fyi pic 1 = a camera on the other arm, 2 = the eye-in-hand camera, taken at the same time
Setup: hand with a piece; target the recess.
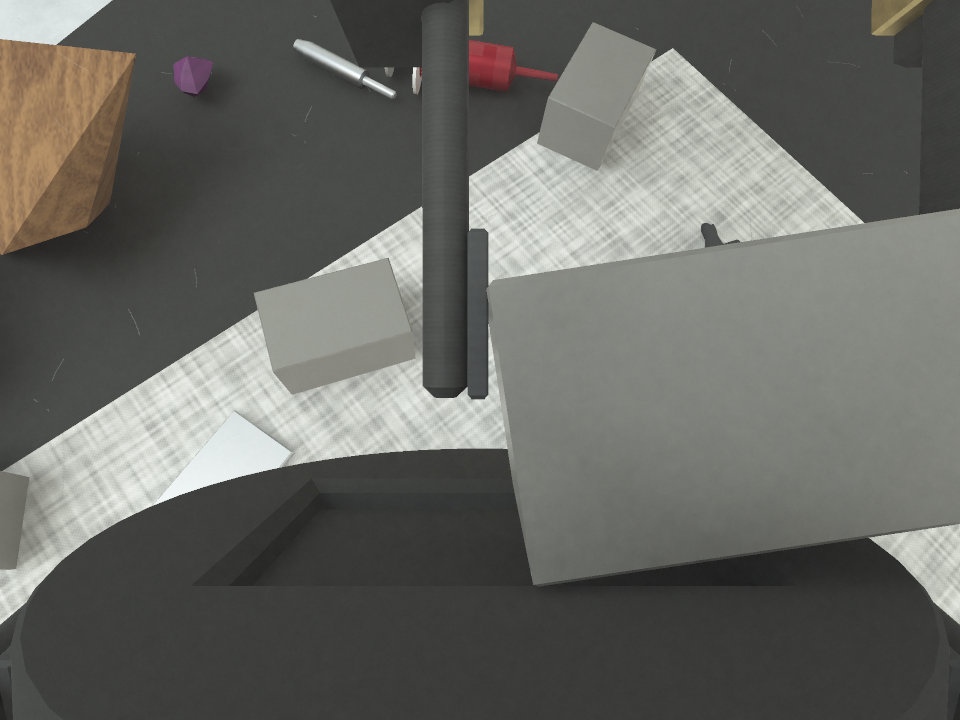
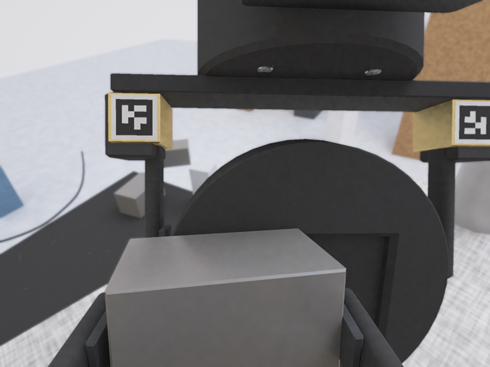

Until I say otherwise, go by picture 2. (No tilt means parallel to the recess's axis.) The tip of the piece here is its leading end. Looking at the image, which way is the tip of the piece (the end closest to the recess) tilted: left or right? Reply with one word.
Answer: left
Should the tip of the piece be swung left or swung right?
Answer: It should be swung right.
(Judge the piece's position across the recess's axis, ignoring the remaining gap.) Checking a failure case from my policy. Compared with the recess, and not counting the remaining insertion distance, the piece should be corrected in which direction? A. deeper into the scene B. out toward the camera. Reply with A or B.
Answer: A
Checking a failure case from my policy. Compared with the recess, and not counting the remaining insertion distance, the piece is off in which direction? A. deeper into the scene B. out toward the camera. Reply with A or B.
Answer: B
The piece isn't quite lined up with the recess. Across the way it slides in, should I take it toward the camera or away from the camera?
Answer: away
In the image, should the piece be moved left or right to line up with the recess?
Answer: Right
